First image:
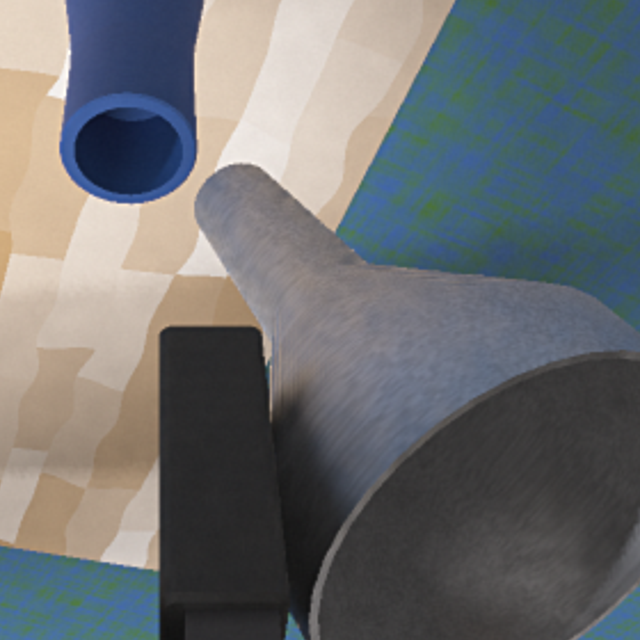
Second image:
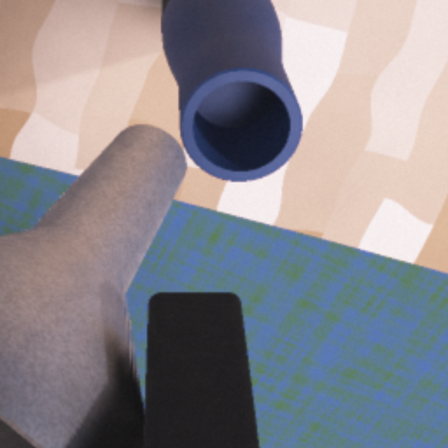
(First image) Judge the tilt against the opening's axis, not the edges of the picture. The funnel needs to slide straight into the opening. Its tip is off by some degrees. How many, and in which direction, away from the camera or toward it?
8 degrees, away from the camera.
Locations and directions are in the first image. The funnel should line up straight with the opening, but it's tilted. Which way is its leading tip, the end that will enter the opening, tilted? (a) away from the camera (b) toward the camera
a
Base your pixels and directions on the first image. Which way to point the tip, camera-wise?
Toward the camera.
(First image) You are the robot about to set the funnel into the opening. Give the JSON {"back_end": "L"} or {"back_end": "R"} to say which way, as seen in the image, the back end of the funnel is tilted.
{"back_end": "R"}
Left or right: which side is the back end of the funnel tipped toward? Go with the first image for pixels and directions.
Right
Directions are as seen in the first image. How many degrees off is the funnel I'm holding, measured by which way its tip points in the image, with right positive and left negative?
-20°
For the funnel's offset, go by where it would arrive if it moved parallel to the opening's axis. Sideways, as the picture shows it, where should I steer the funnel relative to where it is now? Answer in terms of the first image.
Further left
